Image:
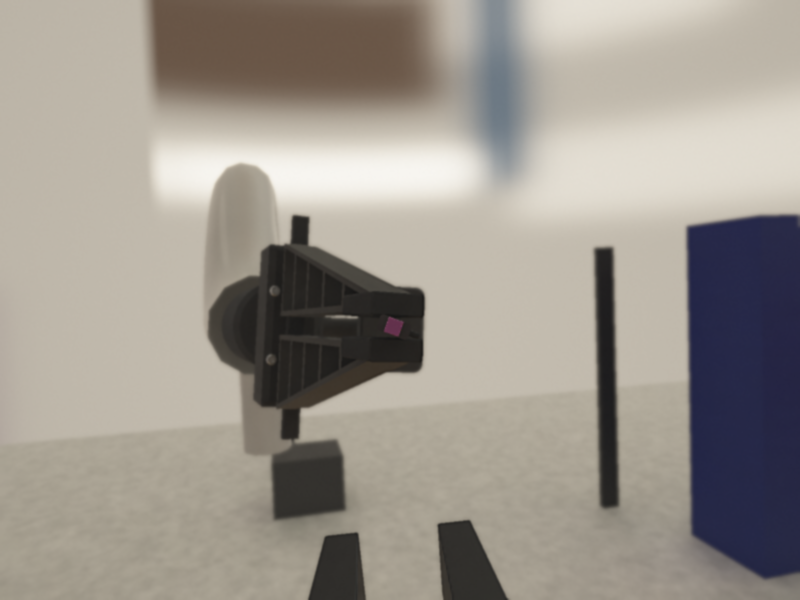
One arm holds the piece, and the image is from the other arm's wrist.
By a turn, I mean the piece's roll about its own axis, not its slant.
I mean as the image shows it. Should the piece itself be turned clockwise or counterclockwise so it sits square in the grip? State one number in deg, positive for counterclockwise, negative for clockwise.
18

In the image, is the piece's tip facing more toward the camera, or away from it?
Toward
